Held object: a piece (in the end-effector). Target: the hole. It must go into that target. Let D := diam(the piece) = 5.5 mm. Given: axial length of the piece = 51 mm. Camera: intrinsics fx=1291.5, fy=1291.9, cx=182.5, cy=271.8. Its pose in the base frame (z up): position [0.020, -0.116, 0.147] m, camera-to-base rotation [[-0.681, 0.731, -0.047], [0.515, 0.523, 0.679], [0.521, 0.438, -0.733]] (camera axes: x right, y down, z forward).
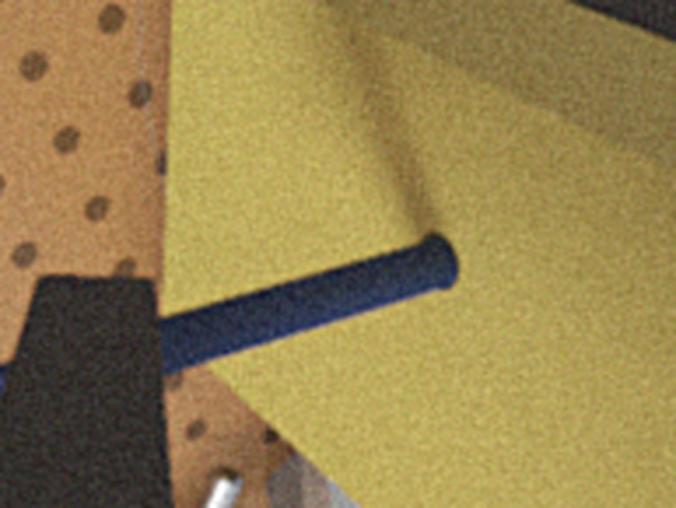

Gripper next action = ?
It's lined up and straight, so guide it straight in.
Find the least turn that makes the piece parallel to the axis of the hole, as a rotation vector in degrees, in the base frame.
[0, 0, 0]
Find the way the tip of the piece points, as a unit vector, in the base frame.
[-0.77, 0.64, 0.00]
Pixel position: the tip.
[439, 263]
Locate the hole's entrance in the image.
[438, 261]
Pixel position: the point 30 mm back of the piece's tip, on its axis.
[200, 334]
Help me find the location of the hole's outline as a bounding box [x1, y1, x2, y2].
[418, 231, 459, 290]
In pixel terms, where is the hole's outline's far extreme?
[420, 266]
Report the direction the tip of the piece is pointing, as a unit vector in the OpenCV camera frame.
[0.85, -0.23, 0.47]
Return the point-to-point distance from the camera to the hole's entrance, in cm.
14.0 cm
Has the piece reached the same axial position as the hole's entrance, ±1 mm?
yes
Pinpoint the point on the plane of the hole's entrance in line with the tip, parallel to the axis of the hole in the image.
[440, 262]
